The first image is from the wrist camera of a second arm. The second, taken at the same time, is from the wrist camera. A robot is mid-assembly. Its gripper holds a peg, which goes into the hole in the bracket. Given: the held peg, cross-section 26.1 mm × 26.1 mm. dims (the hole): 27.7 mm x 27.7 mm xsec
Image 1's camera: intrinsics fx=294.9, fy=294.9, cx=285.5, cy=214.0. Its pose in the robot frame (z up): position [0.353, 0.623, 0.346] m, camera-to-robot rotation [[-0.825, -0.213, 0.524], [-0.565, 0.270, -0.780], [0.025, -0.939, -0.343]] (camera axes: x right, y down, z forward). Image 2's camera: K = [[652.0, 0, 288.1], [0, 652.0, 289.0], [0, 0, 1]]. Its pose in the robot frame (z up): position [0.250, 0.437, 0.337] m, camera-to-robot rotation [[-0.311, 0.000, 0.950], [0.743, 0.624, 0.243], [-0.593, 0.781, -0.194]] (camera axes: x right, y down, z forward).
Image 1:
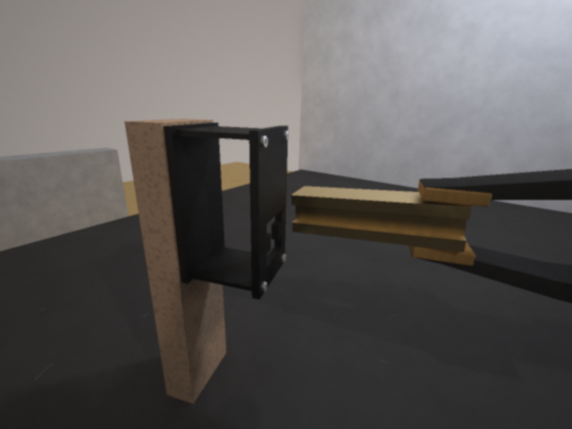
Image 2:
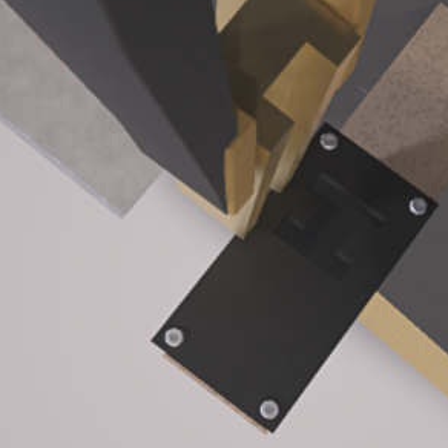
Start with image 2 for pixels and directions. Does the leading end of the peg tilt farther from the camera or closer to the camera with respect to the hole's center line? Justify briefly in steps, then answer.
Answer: If it were straight, the peg would be seen about 20° from end-on
It's seen about 13° from end-on
Its back end leans 20 - 13 = 7° closer to the camera, so its leading end points farther from the camera
So: farther
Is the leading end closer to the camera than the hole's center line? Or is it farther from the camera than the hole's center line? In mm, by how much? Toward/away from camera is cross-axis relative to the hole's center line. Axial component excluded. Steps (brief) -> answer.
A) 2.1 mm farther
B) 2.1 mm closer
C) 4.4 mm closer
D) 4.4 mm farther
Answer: Image 2: leading end at [235, 183], hole at [329, 225]
Image 1: leading end at [298, 208], hole at [274, 236]
Let g be the gap along the axis, d the offset away from image 2's camera, and s the offset to the right in image 2
s ≈ -33.5 mm
In image 2 it looks -1.6 mm out along the axis: 0.31 g + 0.92 d + 0.23 s = -1.6
In image 1 it looks 13.6 mm out along the axis: 0.95 g + 0.23 d - 0.19 s = 13.6
Solving: g = 6.5 mm, d = 4.4 mm
So: D
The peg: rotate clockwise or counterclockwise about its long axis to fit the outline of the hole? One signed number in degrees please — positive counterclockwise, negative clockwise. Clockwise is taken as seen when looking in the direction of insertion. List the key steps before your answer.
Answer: Across its leading end, its midline runs from [203, 158] to [267, 208]
Matched to the hole, that would run from [203, 158] to [267, 208]
So it's rolled about 0°
So: 0
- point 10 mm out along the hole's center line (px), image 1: [289, 239]
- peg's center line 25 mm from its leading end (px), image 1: [333, 211]
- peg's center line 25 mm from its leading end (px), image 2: [238, 163]
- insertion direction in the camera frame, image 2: [-0.08, 0.18, 0.98]
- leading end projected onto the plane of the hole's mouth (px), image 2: [235, 190]
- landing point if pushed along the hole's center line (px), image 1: [289, 207]
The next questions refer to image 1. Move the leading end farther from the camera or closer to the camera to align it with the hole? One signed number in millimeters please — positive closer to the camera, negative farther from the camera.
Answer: 26.3
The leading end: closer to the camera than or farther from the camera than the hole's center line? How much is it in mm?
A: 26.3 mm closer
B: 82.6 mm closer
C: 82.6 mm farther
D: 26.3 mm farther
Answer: D
